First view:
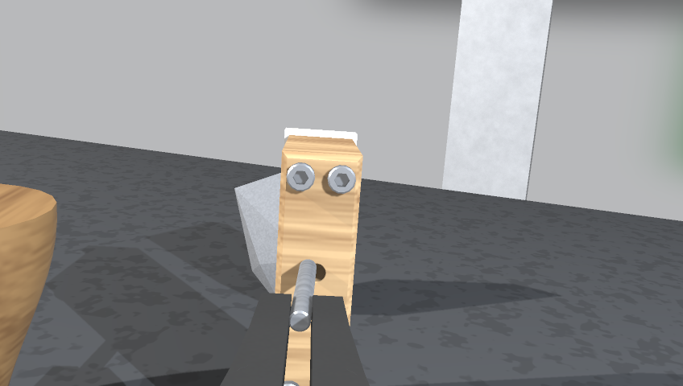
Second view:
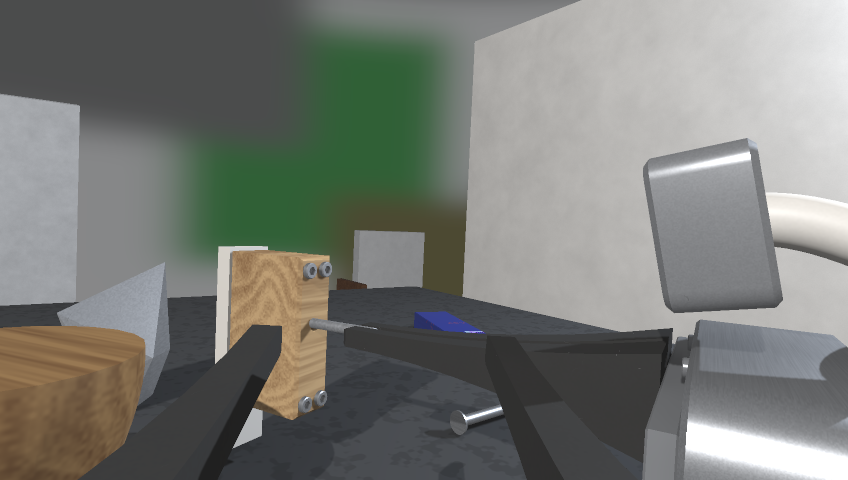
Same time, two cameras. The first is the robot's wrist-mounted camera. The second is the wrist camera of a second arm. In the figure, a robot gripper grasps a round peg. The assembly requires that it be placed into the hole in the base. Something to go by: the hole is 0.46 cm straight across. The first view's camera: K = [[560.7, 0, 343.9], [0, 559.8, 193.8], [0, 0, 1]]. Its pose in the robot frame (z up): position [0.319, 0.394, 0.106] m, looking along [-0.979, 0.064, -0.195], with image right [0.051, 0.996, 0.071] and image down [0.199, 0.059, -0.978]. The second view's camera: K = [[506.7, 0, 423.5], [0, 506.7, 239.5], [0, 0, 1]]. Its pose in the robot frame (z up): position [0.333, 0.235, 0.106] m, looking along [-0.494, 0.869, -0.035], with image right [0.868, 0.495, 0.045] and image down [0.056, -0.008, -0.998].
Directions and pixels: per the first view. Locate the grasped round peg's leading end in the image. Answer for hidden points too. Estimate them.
(308, 267)
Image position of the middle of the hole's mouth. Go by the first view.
(315, 273)
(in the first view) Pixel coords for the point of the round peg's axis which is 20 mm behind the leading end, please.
(303, 296)
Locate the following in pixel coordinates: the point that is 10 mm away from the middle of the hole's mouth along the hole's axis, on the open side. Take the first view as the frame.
(315, 288)
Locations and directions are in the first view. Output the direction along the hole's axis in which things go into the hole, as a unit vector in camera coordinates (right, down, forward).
[-0.05, -0.20, 0.98]
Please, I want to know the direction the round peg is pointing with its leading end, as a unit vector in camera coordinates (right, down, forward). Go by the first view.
[-0.02, -0.18, 0.98]
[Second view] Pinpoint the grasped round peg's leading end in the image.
(312, 322)
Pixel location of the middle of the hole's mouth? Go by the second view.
(314, 325)
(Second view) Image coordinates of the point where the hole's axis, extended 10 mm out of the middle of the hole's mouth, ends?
(333, 329)
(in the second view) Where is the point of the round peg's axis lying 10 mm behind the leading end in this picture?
(330, 325)
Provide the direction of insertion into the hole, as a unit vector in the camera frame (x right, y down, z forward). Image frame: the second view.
[-0.87, -0.06, 0.49]
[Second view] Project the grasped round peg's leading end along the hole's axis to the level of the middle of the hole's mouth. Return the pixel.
(311, 322)
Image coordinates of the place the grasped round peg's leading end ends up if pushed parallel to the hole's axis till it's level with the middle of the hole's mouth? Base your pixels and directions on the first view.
(308, 266)
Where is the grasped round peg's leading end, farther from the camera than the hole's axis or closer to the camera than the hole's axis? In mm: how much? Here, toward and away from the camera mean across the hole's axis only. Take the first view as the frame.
1.6 mm closer
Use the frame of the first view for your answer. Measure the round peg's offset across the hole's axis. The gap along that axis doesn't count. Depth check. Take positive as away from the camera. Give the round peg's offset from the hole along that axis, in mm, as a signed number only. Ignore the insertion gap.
-1.6
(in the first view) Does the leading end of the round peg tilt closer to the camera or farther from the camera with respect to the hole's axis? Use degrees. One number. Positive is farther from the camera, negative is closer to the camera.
1
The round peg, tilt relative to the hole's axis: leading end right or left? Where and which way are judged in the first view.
right
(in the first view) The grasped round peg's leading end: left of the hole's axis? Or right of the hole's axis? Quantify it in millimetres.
1.9 mm left
